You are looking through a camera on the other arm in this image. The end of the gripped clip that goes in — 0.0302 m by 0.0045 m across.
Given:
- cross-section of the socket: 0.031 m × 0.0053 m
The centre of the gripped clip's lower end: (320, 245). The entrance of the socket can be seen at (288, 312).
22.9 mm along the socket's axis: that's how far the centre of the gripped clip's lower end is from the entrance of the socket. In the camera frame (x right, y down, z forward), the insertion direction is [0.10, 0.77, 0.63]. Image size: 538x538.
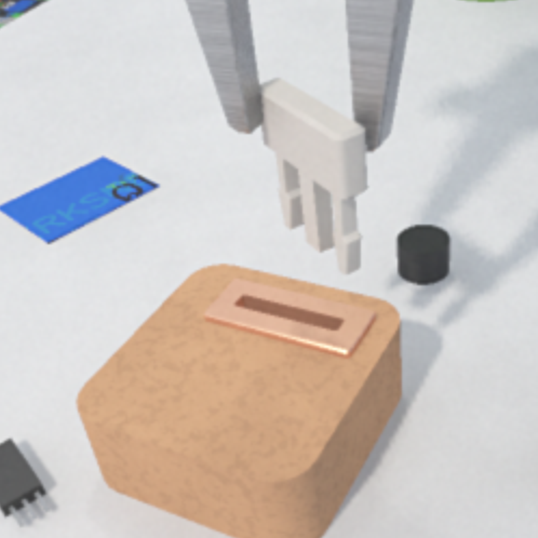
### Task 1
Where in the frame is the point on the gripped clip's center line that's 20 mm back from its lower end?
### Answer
(313, 173)
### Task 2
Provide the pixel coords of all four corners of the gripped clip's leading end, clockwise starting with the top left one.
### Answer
(284, 225), (299, 218), (361, 268), (345, 275)
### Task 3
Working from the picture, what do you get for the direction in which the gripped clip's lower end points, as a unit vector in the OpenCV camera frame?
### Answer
[0.11, 0.76, 0.64]
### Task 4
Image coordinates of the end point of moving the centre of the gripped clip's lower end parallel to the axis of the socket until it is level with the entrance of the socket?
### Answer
(327, 318)
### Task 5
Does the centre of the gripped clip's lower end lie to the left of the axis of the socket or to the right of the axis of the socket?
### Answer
right
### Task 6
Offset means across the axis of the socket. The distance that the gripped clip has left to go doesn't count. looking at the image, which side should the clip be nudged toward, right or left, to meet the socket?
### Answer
left
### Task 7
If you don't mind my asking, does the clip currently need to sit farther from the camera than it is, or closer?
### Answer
farther
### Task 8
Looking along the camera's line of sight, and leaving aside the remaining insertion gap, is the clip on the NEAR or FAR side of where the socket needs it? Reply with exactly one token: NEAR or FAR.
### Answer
NEAR
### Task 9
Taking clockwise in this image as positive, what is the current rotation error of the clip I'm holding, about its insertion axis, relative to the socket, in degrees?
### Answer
+31°
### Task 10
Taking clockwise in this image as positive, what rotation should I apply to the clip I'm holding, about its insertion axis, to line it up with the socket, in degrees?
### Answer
-31°
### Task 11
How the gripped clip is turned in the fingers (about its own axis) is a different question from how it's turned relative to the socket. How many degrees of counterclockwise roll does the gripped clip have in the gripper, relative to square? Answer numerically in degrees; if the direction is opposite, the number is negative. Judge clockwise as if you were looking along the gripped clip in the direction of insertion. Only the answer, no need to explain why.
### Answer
-31
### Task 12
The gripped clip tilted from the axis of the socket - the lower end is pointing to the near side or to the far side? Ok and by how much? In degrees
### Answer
far side, 1 deg
